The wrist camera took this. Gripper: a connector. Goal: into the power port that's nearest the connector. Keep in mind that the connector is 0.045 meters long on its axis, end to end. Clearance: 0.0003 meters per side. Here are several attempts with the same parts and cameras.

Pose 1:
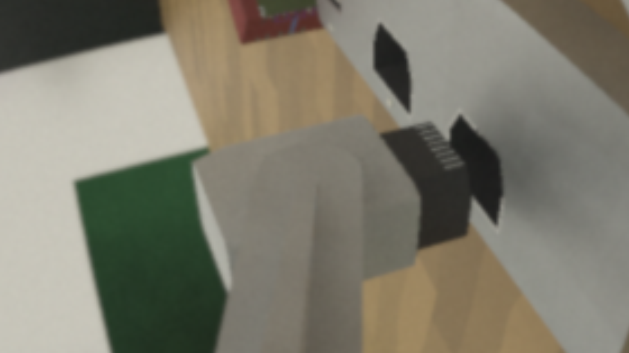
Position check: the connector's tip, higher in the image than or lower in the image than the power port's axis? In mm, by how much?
0 mm
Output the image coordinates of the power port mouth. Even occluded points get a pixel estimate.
(474, 165)
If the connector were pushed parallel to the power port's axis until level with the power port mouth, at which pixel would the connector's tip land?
(474, 165)
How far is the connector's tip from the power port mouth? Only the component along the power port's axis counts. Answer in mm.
6 mm

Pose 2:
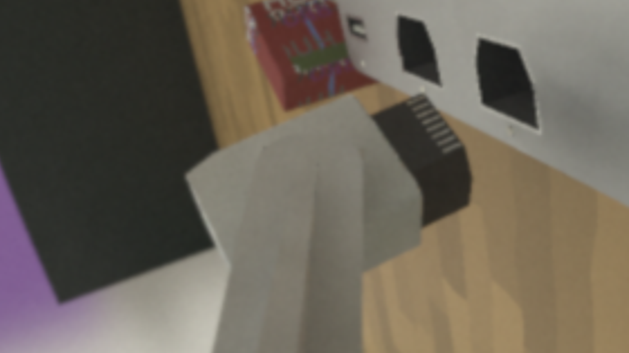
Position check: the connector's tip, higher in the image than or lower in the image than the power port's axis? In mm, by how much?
Lower, 8 mm
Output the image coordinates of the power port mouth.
(503, 80)
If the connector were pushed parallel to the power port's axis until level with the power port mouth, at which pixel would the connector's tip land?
(509, 120)
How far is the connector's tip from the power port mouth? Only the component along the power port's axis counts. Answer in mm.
14 mm

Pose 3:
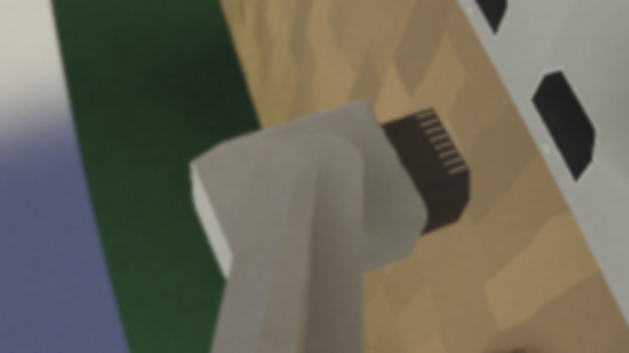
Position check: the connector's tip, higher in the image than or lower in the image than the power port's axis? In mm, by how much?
Lower, 1 mm
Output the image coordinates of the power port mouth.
(565, 120)
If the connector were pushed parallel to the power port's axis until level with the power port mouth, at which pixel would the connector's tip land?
(561, 129)
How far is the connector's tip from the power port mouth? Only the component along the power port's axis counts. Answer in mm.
27 mm

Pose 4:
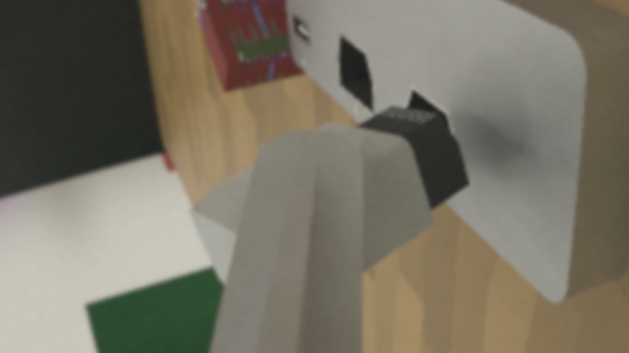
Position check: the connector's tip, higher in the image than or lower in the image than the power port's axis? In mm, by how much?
Lower, 2 mm
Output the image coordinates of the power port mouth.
(430, 133)
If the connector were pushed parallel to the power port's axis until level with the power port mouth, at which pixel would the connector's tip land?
(454, 134)
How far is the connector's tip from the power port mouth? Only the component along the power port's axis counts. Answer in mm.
6 mm

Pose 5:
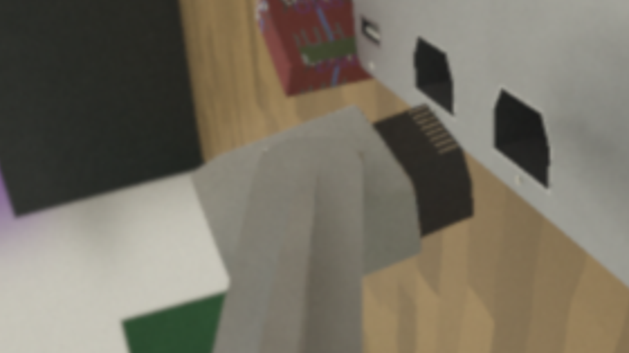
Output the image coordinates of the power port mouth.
(520, 134)
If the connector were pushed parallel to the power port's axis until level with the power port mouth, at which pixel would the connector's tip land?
(530, 133)
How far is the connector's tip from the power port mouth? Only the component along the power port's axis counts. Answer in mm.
18 mm

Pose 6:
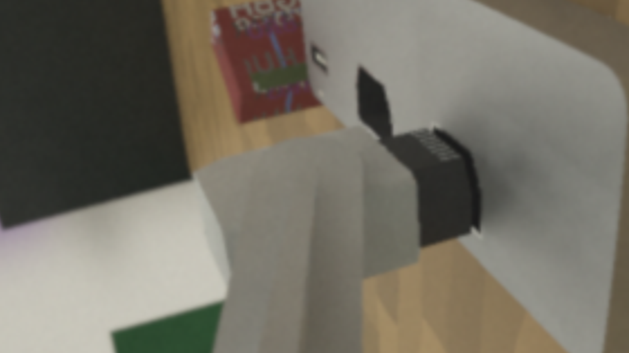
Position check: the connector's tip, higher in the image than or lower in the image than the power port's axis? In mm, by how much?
0 mm
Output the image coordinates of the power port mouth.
(452, 174)
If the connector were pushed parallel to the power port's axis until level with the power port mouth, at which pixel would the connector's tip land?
(452, 174)
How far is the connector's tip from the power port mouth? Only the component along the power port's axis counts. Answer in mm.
1 mm

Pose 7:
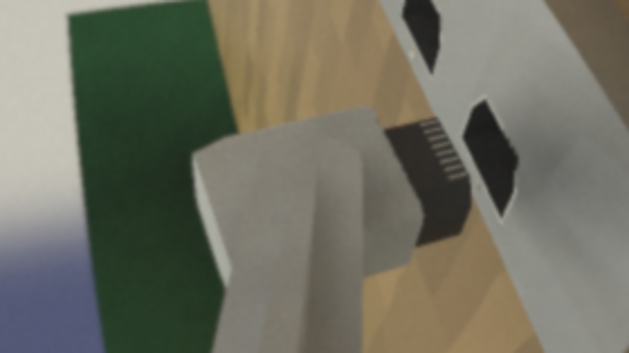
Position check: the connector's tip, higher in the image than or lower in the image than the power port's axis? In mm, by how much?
Lower, 2 mm
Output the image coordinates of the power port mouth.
(490, 153)
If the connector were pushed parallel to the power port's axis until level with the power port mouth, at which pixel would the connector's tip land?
(489, 163)
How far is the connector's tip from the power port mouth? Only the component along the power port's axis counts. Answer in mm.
9 mm

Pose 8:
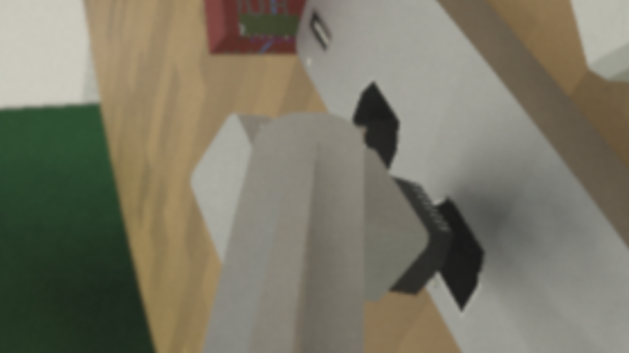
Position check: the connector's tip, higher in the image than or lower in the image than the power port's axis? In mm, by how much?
Higher, 4 mm
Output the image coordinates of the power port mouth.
(451, 249)
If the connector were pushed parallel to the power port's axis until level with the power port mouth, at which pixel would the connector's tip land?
(441, 231)
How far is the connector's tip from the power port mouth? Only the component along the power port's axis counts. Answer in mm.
6 mm
